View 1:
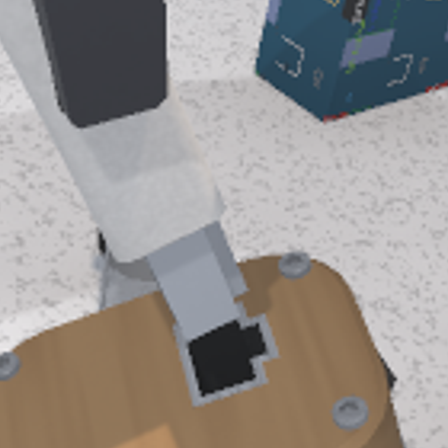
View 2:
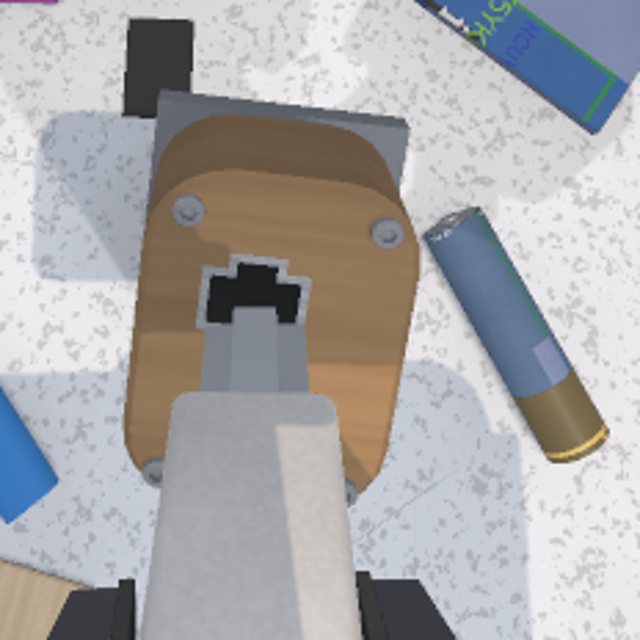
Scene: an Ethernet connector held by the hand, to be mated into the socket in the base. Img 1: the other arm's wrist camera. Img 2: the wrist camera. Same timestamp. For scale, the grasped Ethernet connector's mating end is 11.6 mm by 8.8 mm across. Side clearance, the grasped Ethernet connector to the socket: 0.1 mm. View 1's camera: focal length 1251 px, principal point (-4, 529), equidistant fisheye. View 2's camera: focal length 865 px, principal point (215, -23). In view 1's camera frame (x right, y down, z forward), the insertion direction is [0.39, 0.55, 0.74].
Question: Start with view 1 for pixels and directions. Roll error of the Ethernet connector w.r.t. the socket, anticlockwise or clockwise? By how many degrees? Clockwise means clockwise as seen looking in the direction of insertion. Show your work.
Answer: Across its leading end, its midline runs from (163, 317) to (232, 283)
Matched to the socket, that would run from (162, 313) to (234, 287)
So it's rolled about 8° anticlockwise
=> 8° anticlockwise
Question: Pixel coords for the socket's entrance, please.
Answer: (218, 353)
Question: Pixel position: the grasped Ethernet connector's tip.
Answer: (198, 300)
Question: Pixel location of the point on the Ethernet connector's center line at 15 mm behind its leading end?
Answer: (153, 203)
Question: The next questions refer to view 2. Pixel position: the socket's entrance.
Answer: (253, 303)
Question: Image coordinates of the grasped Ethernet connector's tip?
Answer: (255, 347)
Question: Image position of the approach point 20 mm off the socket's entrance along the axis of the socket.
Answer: (258, 410)
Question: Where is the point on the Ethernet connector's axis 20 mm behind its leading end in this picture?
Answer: (254, 480)
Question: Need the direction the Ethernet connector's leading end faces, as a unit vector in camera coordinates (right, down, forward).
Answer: [0.05, -0.23, 0.97]
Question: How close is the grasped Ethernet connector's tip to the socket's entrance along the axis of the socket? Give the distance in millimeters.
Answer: 9.2 mm
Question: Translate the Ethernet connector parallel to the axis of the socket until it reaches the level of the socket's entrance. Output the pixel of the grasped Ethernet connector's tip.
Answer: (253, 302)
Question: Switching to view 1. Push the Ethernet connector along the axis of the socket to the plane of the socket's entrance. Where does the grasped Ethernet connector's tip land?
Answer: (219, 353)
